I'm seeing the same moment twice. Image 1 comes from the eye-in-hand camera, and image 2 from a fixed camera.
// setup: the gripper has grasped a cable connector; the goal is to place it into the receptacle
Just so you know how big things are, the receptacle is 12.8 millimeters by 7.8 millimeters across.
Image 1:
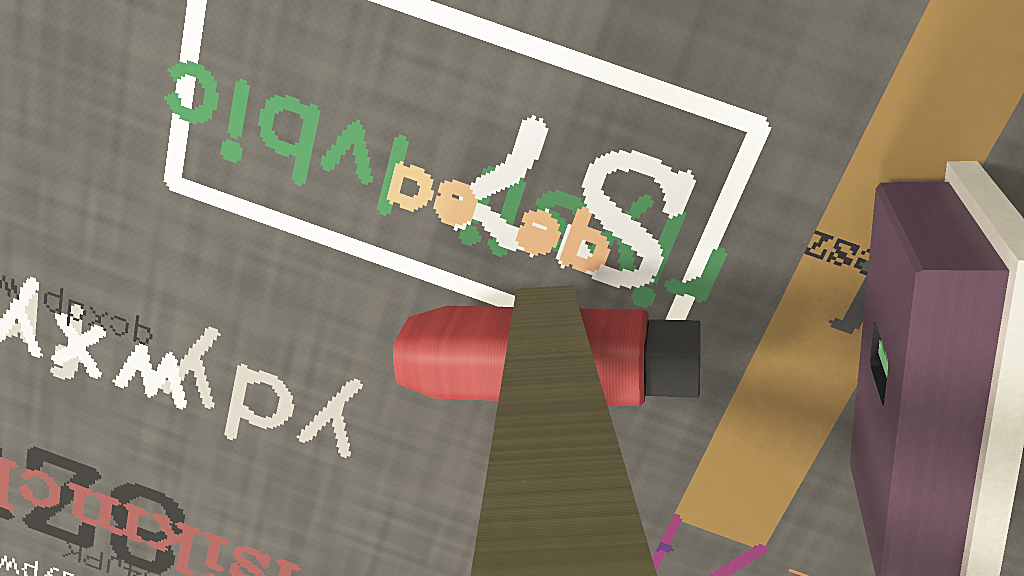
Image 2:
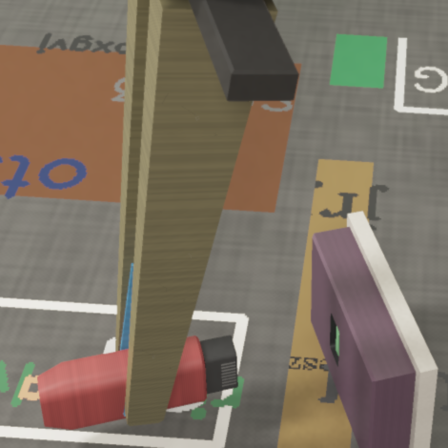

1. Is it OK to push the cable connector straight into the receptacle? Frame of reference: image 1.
Yes. It's lined up and straight, so push it straight in.
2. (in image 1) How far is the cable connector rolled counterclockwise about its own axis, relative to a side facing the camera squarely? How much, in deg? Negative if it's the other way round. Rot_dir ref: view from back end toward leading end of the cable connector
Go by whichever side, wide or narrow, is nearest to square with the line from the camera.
-30
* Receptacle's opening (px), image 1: [878, 362]
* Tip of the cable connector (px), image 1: [700, 358]
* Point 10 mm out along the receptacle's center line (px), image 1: [807, 360]
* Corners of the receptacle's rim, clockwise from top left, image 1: [874, 318], [888, 360], [883, 409], [869, 363]
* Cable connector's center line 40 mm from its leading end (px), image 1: [442, 350]
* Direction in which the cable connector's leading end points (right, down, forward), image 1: [0.98, 0.02, -0.19]
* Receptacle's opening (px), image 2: [334, 339]
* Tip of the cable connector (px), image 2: [234, 361]
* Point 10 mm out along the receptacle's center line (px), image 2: [295, 348]
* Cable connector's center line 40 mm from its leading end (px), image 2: [68, 395]
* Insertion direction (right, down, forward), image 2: [0.95, -0.14, 0.28]
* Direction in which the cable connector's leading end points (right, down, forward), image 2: [0.95, -0.14, 0.27]
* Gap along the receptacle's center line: 25.5 mm
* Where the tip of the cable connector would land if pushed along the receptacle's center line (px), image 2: [334, 339]
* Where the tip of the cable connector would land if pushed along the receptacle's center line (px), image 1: [878, 362]
